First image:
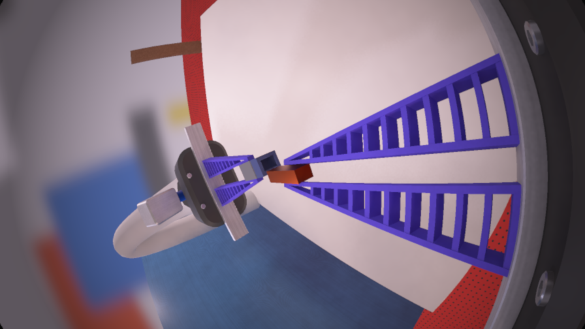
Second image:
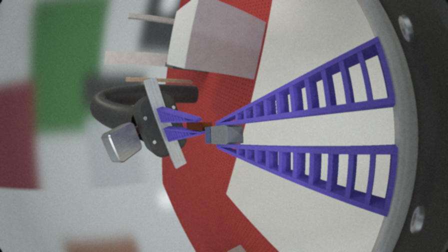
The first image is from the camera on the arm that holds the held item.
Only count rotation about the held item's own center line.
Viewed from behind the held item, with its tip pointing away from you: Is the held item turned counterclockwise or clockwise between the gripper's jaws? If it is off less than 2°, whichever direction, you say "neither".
Counterclockwise
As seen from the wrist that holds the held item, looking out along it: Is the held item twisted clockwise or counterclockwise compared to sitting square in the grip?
Counterclockwise
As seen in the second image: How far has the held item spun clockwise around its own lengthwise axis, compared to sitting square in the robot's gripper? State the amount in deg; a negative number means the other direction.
20
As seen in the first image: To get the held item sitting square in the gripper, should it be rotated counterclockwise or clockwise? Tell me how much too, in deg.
20° clockwise
